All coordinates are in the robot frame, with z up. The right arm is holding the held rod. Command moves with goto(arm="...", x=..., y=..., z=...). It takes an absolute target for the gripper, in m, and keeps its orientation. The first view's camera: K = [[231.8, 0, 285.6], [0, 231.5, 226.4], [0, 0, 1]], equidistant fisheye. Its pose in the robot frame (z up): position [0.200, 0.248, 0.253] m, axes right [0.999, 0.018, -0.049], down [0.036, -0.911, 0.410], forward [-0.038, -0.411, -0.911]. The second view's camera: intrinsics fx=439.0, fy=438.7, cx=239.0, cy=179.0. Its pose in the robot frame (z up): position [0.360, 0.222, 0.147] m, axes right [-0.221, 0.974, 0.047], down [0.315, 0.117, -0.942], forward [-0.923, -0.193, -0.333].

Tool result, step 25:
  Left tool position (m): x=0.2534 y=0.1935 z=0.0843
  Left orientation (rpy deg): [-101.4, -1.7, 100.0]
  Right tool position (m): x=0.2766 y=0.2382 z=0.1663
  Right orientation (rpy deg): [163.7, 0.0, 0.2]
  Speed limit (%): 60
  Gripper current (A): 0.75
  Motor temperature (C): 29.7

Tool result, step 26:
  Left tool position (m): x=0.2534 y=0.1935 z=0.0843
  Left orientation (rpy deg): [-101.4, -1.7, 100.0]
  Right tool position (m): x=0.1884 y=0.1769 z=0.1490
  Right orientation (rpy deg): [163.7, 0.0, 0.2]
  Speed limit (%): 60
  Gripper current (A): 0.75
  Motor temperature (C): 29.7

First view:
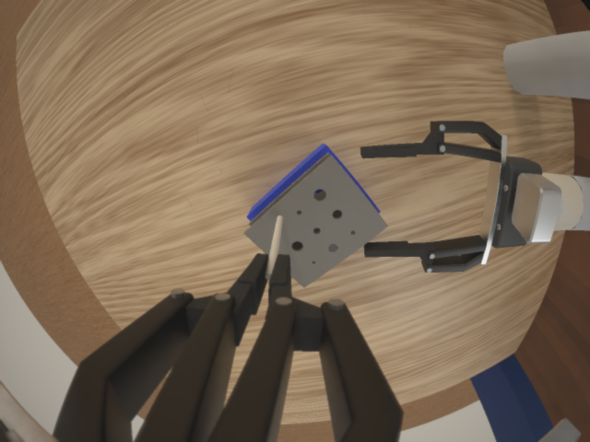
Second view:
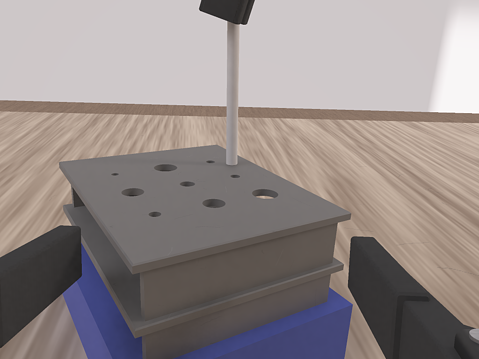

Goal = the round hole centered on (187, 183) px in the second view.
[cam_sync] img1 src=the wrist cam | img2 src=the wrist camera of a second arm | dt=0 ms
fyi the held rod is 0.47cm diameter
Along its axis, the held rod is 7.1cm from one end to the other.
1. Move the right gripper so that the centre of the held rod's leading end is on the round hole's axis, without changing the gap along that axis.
goto(arm="right", x=0.2169, y=0.1672, z=0.1490)

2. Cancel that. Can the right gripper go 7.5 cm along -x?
goto(arm="right", x=0.1134, y=0.1769, z=0.1490)
